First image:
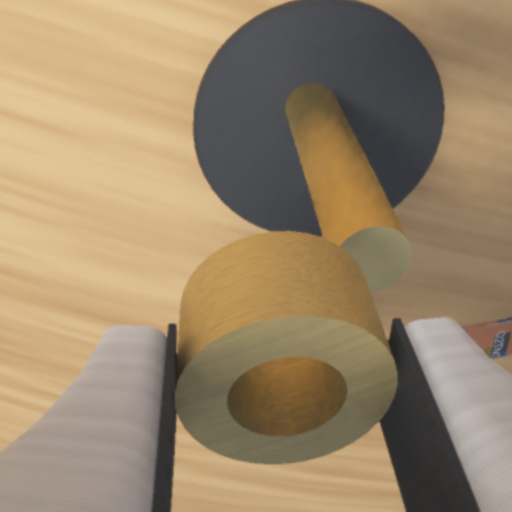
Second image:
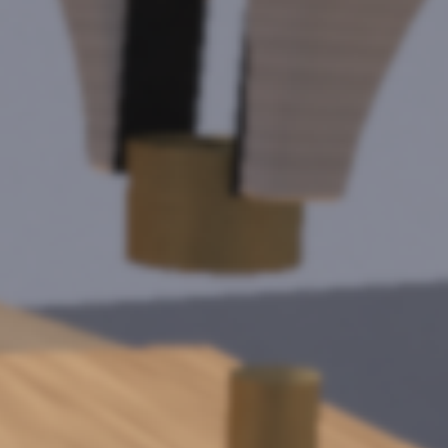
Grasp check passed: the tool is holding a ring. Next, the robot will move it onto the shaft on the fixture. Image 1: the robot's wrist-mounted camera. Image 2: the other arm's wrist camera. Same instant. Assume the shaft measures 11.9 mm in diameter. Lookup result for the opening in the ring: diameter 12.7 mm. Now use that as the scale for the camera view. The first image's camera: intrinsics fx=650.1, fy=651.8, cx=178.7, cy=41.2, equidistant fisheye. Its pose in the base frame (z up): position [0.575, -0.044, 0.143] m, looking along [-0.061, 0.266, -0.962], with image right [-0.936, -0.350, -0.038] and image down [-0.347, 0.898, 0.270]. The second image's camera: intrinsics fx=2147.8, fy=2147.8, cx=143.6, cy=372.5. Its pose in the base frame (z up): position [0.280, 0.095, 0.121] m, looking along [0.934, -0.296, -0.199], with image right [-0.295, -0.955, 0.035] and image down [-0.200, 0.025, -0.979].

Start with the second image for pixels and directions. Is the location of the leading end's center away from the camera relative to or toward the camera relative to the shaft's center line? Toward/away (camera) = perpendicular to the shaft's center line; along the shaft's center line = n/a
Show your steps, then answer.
The second image: leading end at [212, 261], shaft at [275, 373]
The first image: leading end at [275, 308], shaft at [372, 260]
Let g be the gap along the axis, d the offset away from the second image's camera, and s the offset to the right in the second image
s ≈ -8.8 mm
In the second image it looks 14.6 mm out along the axis: 0.98 g + 0.2 d = 14.6
In the first image it looks 1.2 mm out along the axis: 0.61 g - 0.72 d - 0.33 s = 1.2
Solving: g = 12.3 mm, d = 12.8 mm
=> away
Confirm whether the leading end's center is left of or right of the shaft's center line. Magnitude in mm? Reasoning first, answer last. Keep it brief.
Leading end at [212, 261], shaft at [275, 373]
Gap along the axis ≈ 12.3 mm
Pushed straight on, it lands at [208, 352]
Its miss has a component of 67.1 px left
Scale that way ≈ 7.63 px/mm
Offset = 67.1 / 7.63 = 8.8 mm
=> left, 8.8 mm
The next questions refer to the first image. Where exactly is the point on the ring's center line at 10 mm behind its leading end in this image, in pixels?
[282, 362]
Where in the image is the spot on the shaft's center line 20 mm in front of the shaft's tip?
[407, 352]
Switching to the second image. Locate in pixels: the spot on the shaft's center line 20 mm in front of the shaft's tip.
[282, 218]
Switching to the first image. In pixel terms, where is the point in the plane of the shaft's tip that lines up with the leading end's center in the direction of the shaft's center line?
[267, 253]
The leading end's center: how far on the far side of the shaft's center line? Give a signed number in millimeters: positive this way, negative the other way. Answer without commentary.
-6.4
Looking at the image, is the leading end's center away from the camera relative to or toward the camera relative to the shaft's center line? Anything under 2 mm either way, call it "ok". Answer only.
toward
